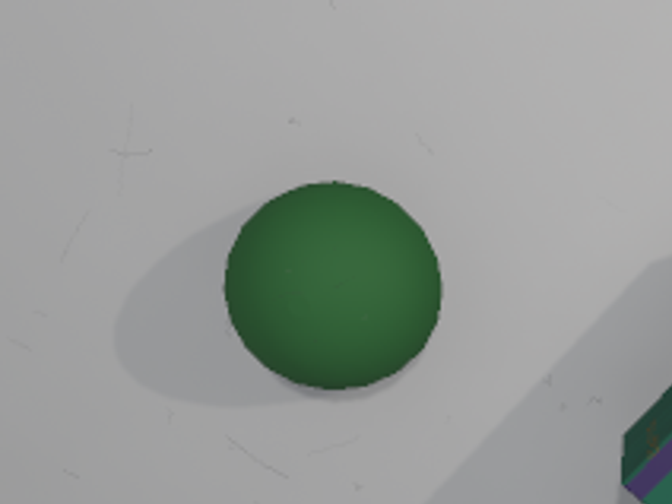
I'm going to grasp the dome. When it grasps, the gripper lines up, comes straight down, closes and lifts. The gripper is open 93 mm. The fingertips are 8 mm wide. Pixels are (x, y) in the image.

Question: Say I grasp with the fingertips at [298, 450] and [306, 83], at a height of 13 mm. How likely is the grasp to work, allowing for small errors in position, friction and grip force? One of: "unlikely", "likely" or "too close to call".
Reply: too close to call
